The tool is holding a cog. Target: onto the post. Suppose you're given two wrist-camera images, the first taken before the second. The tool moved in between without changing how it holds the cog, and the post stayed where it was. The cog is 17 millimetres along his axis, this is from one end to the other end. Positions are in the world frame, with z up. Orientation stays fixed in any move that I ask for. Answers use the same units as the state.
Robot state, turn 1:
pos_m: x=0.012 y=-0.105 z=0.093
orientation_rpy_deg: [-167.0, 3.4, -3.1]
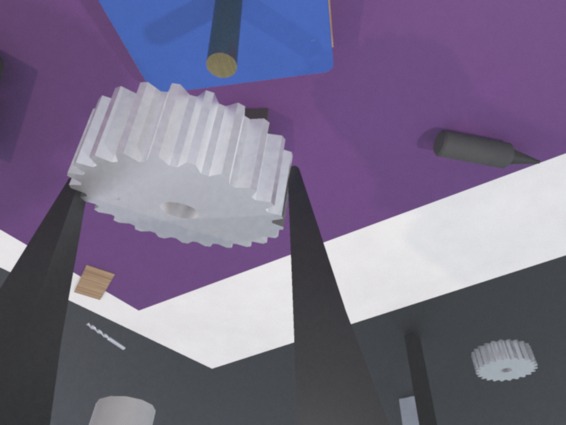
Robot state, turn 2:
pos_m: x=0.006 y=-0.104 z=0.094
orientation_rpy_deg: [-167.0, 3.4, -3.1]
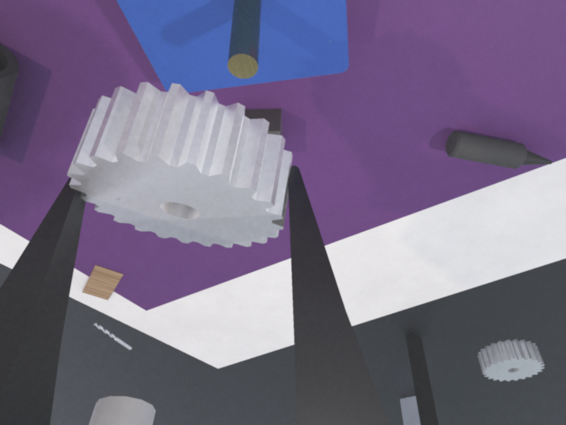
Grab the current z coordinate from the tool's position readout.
0.094 m
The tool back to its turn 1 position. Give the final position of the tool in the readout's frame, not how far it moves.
x=0.012 y=-0.105 z=0.093
